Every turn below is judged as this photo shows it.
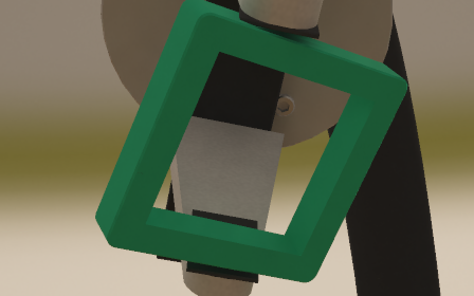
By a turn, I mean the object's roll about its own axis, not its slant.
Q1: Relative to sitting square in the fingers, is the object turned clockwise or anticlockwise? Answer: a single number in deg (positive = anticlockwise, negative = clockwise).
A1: -13
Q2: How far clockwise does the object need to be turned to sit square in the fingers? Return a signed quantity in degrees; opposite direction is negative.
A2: -13
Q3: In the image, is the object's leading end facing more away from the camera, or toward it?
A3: Toward
